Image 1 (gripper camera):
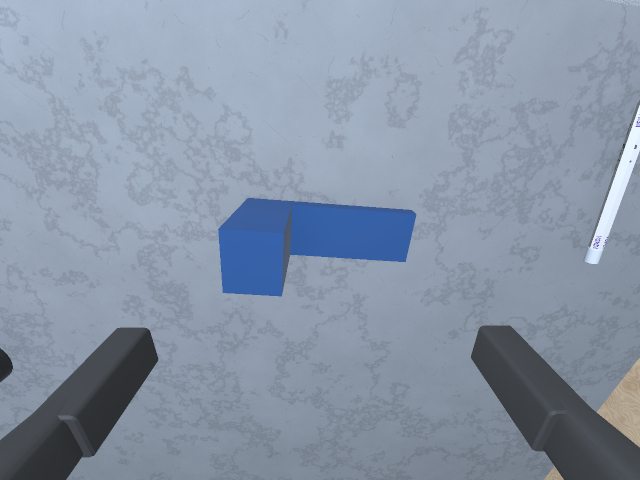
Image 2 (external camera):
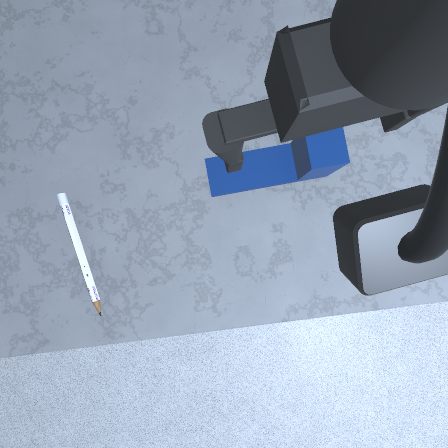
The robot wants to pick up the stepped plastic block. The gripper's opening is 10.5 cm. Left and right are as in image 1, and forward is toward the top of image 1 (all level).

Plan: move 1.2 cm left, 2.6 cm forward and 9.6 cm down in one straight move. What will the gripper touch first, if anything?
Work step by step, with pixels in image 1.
Path of the gripper's tip: [316, 343] to [295, 197]
Height above the table: 14.6 cm to 5.0 cm
Nothing is in the way.
Answer: Nothing
